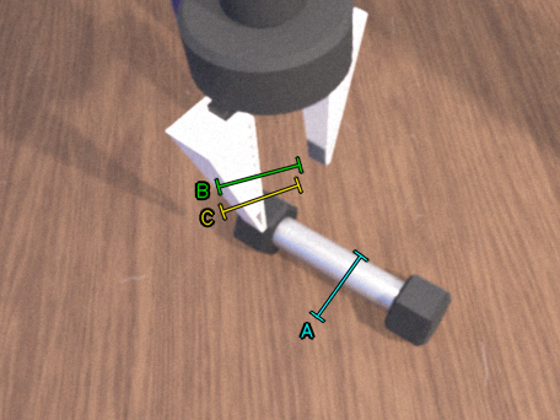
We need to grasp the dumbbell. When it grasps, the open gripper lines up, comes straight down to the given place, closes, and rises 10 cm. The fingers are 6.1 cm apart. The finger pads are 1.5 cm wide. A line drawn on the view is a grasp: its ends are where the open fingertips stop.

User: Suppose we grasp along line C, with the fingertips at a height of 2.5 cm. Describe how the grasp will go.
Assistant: It slips out as the fingers close.
